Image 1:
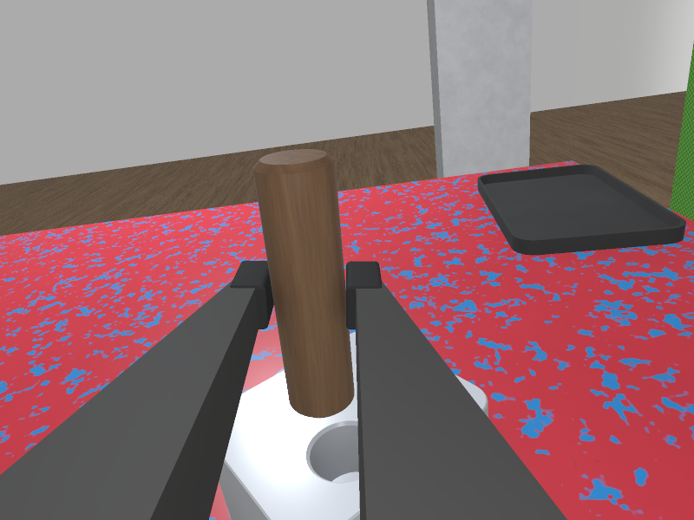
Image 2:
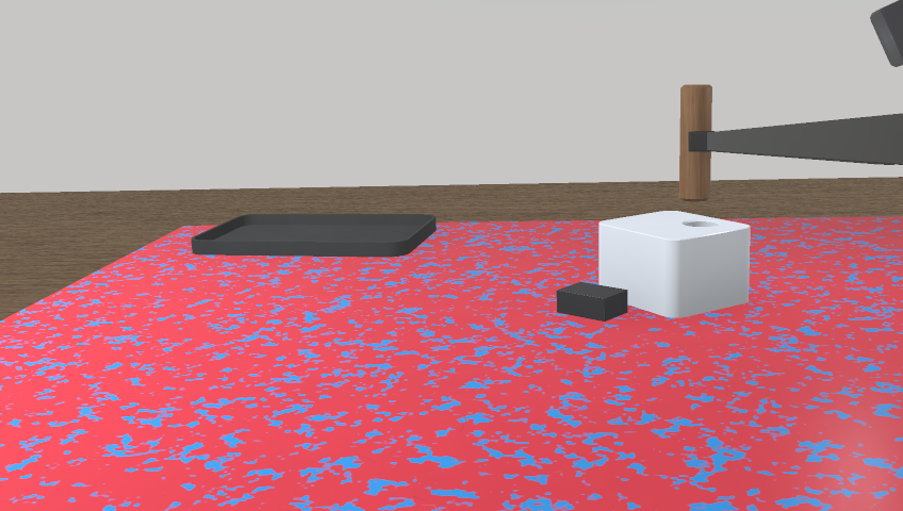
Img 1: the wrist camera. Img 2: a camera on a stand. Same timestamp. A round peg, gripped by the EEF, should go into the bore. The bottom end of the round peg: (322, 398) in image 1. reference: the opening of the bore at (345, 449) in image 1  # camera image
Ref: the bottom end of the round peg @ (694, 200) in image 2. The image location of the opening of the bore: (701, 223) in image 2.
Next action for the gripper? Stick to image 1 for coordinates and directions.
Swing the round peg's tail end 3° left, pivoting on its leading end. Shift the round peg 3.7 mm right and 4.9 mm towards the camera. Then slide it straight in.
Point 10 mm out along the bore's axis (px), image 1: (340, 421)
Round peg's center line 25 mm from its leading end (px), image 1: (312, 320)
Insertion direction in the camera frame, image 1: [0.13, 0.91, 0.40]
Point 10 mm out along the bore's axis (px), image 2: (701, 206)
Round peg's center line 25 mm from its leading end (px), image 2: (695, 157)
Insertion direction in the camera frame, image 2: [0.04, 0.97, 0.22]
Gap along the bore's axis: 14.7 mm
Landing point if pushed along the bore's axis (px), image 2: (694, 224)
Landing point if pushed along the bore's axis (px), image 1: (330, 439)

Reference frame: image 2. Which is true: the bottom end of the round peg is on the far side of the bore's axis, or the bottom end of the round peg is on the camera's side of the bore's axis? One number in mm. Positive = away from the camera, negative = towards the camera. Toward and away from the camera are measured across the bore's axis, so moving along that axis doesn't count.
-4.8

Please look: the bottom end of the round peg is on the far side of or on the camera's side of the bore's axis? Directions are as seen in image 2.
Camera's side
